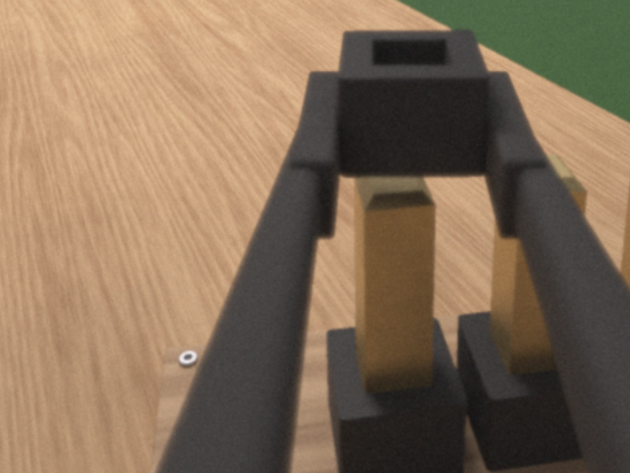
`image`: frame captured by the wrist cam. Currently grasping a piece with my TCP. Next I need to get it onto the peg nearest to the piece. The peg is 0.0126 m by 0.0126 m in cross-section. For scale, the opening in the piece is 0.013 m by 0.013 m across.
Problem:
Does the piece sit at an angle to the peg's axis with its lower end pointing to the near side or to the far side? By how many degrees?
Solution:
1° to the near side

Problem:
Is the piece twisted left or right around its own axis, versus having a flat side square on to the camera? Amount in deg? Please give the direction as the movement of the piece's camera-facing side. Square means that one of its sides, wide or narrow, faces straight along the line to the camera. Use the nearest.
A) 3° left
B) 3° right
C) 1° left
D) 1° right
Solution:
B

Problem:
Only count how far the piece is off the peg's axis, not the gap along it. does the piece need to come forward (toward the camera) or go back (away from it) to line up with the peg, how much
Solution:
back, 1 mm

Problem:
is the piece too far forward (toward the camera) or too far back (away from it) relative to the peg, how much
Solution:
too far forward, 1 mm

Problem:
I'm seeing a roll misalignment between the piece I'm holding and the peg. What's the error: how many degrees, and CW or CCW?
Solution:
9° CW

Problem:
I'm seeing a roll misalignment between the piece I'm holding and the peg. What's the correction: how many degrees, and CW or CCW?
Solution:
9° CCW
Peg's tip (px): (393, 179)
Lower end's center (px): (410, 145)
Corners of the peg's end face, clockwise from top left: (365, 169), (411, 166), (422, 189), (373, 194)
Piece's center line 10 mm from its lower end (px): (410, 91)
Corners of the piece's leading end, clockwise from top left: (344, 117), (470, 116), (487, 178), (339, 178)
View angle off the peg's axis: 60°
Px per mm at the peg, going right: 5.6
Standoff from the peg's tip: 7 mm
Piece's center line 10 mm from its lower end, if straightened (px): (410, 91)
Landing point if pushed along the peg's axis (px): (409, 183)
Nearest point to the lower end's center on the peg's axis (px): (393, 141)
